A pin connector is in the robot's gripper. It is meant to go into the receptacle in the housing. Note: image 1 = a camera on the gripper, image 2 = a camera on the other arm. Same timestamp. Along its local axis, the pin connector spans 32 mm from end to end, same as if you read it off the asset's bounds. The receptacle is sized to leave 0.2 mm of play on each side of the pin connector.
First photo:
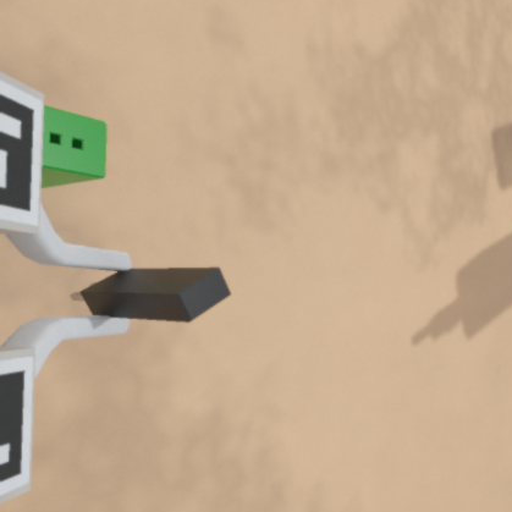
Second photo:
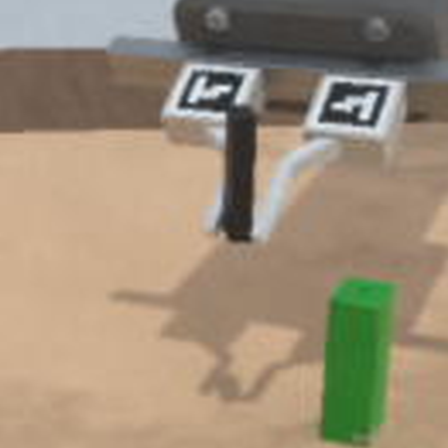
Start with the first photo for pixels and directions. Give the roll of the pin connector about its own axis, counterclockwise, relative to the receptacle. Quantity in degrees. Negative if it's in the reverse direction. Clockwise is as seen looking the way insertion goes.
+30
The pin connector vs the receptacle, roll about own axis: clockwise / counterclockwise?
counterclockwise
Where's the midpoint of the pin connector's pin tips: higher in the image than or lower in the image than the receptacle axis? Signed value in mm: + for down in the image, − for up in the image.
+25
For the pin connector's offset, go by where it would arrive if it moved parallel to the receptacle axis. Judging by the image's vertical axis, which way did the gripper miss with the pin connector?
Down
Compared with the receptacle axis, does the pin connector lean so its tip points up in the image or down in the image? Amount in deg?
0°
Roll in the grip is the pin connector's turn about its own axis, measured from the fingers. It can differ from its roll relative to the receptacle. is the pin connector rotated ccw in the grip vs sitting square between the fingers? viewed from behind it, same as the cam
yes
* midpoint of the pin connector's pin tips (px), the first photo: (83, 291)
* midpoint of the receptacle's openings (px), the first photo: (66, 141)
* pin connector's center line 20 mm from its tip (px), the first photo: (153, 293)
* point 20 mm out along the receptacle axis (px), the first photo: (136, 124)
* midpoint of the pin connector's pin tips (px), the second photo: (235, 272)
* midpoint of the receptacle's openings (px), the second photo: (362, 290)
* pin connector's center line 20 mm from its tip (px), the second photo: (239, 173)
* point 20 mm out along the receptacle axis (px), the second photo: (371, 189)
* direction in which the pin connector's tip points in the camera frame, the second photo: [-0.01, 0.91, 0.41]
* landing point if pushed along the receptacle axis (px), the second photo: (235, 277)
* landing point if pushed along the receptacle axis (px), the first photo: (79, 291)
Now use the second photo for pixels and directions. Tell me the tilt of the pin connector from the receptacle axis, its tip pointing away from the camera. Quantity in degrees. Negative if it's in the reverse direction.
0
